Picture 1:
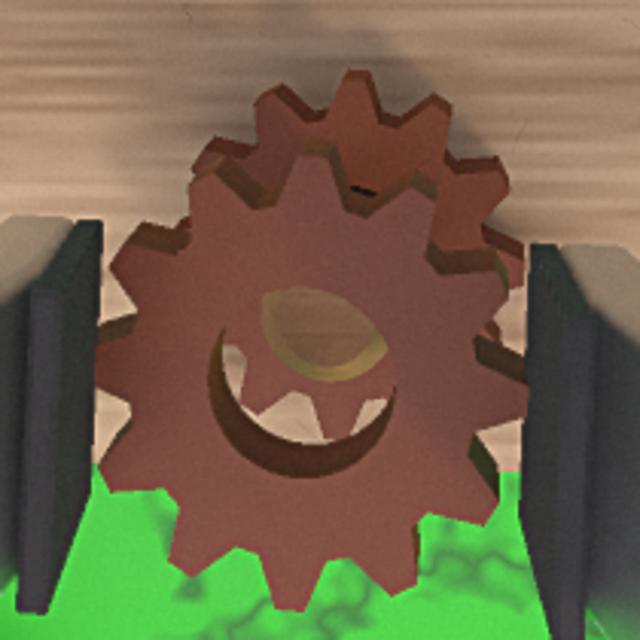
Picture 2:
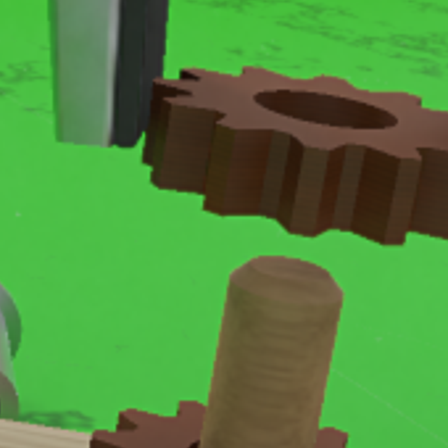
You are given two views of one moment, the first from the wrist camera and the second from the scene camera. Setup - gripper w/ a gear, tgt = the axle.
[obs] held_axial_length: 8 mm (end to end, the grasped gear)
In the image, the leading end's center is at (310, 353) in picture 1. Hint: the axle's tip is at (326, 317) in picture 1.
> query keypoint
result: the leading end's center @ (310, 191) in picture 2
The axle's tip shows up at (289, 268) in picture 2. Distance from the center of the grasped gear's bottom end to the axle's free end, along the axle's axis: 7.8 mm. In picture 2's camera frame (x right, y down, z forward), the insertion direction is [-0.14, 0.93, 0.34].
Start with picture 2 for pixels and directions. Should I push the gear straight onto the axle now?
Yes. It's lined up and straight, so push it straight on.
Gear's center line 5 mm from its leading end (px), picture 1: (305, 371)
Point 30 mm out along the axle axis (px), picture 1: (290, 432)
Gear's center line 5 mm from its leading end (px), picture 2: (319, 141)
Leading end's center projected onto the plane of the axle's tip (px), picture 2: (296, 267)
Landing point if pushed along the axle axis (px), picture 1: (319, 327)
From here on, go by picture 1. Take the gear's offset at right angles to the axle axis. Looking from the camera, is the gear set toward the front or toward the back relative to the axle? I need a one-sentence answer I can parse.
It is set toward the back.
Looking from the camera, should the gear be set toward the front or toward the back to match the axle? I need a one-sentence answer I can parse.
It should be set toward the front.
